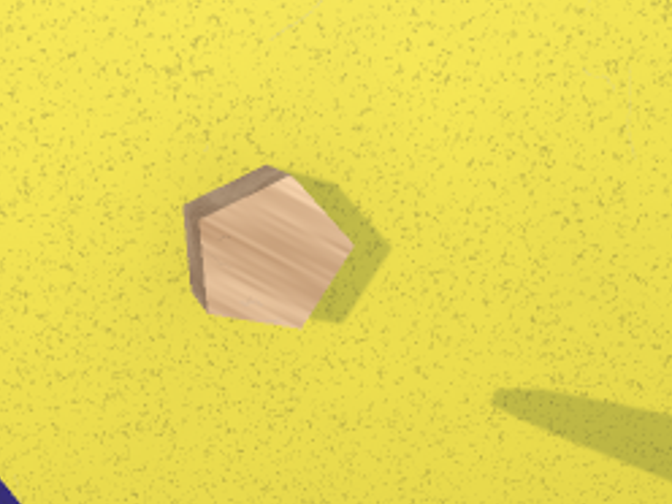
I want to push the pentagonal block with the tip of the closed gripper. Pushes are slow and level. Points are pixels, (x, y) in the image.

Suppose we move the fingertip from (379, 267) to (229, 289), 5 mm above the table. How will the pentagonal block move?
It slides, and turns clockwise by about 45° (seen from above).
